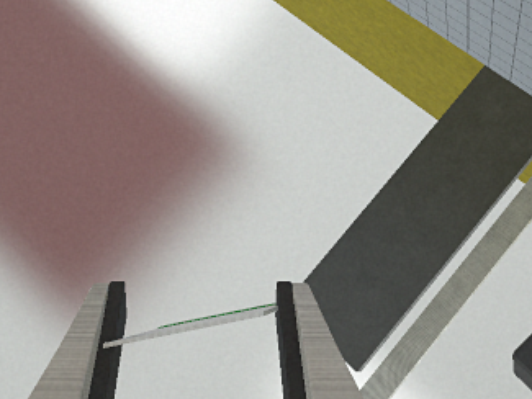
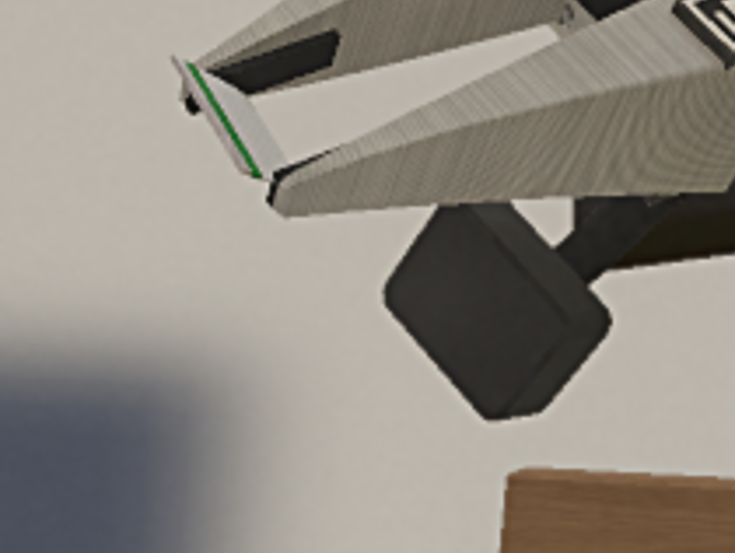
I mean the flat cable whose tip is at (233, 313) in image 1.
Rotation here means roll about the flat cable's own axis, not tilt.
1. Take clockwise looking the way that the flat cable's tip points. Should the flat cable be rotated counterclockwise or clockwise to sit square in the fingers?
clockwise
